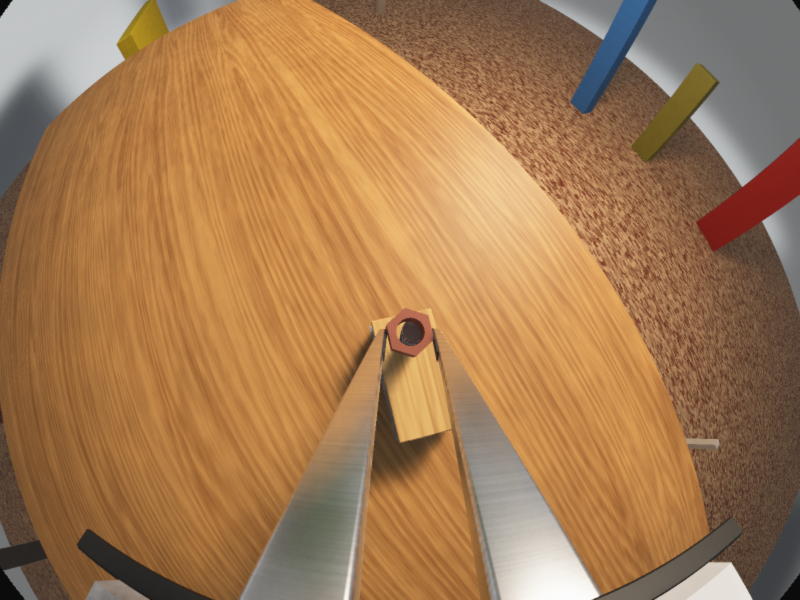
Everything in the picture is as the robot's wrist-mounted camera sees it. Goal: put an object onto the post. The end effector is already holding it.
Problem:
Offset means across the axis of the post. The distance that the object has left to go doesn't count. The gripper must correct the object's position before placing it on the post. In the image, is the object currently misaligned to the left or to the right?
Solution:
To the left
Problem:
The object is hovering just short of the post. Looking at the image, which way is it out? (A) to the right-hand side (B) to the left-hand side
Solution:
B
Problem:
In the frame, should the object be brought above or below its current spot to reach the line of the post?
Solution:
Above
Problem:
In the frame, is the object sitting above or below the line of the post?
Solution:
Below
